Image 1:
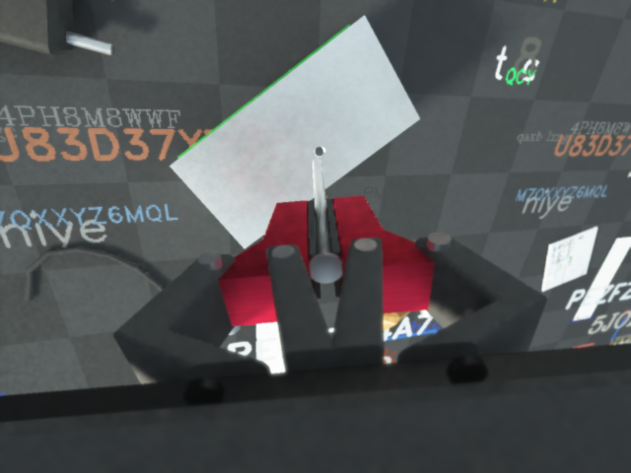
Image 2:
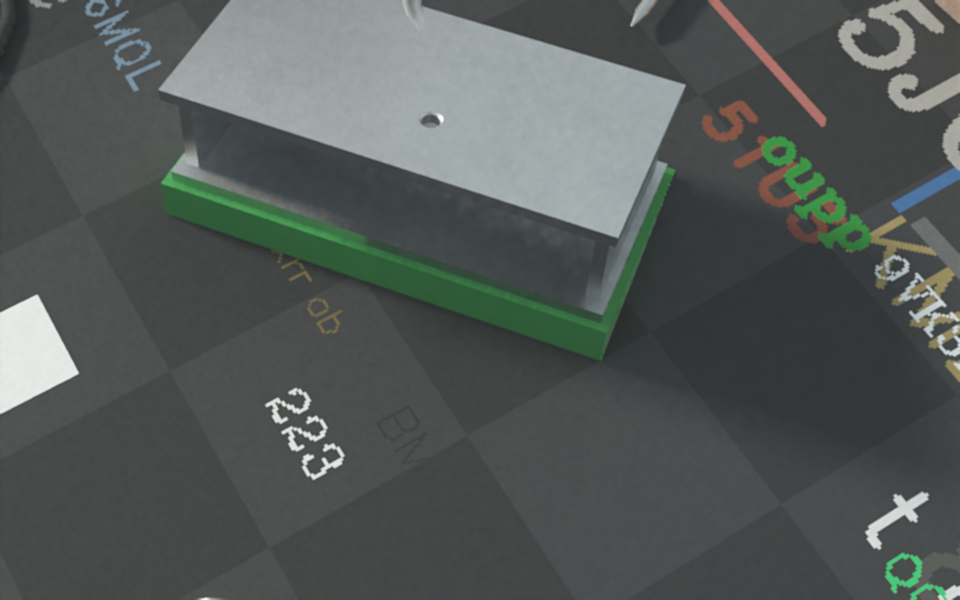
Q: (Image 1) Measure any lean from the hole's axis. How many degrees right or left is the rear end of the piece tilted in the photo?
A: 7° left.
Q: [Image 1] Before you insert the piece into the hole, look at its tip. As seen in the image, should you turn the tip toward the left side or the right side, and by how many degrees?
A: The left side, 7 degrees
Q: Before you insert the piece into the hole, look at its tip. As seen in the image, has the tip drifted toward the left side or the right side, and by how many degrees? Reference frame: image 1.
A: The right side, 7 degrees
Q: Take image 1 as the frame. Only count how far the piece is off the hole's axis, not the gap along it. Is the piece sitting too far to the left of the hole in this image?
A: Yes
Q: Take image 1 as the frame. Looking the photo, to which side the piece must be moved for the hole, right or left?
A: Right
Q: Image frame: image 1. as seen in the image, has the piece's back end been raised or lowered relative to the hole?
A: it's been lowered.
